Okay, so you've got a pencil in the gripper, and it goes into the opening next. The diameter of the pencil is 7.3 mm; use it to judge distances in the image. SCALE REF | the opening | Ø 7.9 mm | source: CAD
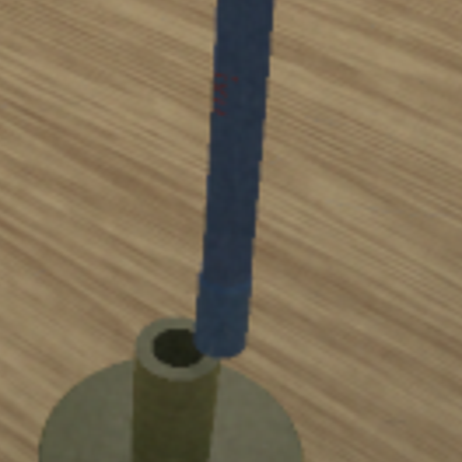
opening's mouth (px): [178, 347]
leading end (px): [219, 347]
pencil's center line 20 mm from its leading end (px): [229, 227]
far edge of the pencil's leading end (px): [220, 335]
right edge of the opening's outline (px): [205, 350]
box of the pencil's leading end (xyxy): [200, 335, 238, 359]
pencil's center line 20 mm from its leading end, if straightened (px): [232, 237]
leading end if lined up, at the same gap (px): [180, 329]
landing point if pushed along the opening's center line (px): [217, 365]
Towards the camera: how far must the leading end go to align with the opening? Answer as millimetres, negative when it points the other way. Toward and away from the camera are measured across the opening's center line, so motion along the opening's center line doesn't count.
-2.7
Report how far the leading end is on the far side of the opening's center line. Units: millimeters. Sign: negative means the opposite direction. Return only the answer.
-2.7
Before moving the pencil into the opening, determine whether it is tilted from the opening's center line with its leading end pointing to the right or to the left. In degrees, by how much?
right, 1°
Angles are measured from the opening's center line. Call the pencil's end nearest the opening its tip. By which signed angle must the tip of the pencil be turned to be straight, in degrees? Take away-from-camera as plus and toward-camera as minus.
+6°
